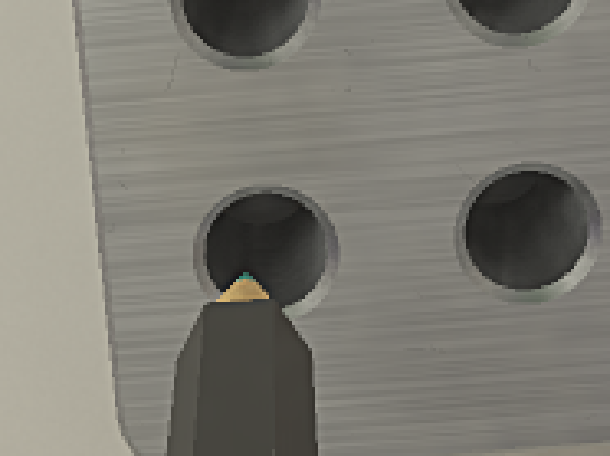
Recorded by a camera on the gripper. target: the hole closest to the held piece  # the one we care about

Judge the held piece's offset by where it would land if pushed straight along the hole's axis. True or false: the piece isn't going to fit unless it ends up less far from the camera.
False
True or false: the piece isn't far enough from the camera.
True
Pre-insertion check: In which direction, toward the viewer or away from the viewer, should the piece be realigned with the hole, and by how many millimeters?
Away from the viewer, 2.8 mm
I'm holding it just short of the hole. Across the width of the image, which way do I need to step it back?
To the right.
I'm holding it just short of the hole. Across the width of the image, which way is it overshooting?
To the left.
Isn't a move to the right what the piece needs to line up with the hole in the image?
Yes
